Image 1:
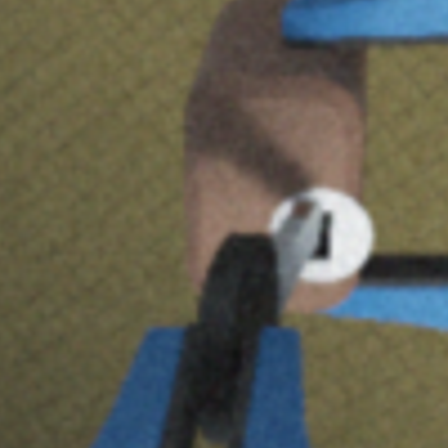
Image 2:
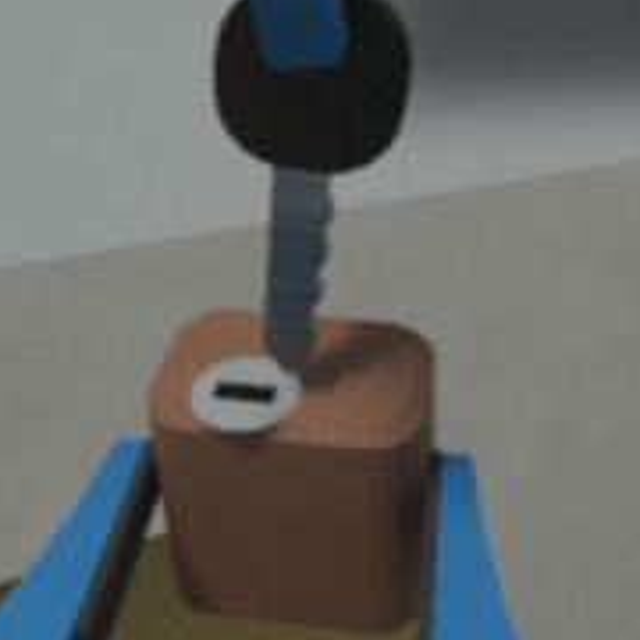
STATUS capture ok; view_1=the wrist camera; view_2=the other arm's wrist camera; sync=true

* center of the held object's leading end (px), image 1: [310, 207]
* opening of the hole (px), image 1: [320, 236]
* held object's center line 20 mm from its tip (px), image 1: [274, 273]
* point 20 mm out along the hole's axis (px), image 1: [311, 316]
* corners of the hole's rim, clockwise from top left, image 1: [308, 209], [332, 210], [332, 261], [308, 261]
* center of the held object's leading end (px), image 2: [294, 367]
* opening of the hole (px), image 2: [245, 392]
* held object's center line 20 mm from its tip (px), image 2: [304, 213]
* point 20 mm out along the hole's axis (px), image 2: [231, 254]
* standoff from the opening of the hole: 4 mm
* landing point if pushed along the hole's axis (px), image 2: [296, 391]
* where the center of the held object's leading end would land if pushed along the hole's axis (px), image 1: [312, 194]
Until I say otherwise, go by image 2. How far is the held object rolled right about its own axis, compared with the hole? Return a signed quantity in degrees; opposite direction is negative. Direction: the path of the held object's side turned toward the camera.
1.8
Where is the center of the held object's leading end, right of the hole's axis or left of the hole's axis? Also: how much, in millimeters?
6 mm right
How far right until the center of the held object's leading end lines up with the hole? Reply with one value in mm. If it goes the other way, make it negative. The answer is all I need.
-6
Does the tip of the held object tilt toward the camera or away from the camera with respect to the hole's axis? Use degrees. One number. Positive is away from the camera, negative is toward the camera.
-6.9
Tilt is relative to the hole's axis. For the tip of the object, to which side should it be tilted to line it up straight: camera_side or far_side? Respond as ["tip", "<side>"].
["tip", "far_side"]
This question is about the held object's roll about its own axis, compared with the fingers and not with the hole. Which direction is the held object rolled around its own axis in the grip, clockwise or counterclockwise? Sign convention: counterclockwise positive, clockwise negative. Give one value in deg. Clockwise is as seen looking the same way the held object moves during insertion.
-0.3
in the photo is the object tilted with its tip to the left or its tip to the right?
left
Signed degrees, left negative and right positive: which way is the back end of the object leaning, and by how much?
+6.8°
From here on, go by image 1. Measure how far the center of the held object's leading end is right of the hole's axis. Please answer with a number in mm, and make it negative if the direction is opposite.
-2
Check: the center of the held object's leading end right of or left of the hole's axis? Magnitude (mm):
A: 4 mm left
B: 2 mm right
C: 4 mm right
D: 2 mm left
D
